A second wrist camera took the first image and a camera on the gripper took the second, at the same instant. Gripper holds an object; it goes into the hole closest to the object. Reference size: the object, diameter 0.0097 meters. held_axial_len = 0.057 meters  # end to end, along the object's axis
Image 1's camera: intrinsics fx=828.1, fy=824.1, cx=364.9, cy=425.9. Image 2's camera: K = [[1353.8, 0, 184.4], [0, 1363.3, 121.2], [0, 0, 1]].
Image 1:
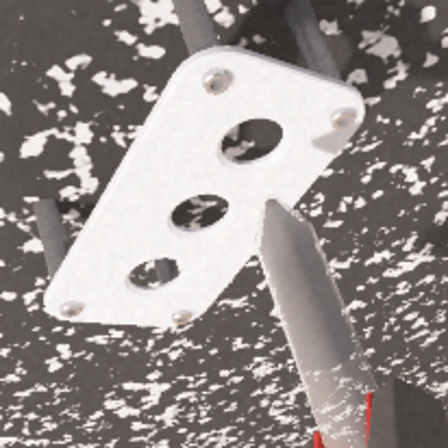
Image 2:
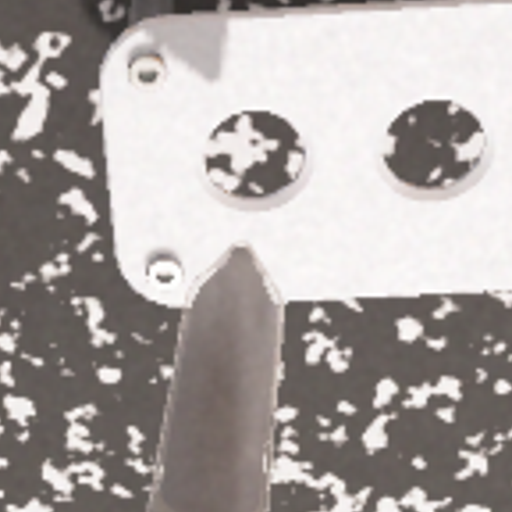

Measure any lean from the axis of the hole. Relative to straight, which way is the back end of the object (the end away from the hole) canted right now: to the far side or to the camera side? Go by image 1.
Camera side
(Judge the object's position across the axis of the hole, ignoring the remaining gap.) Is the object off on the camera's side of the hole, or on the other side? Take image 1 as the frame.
the camera's side
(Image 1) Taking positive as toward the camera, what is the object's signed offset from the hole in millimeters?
+3 mm
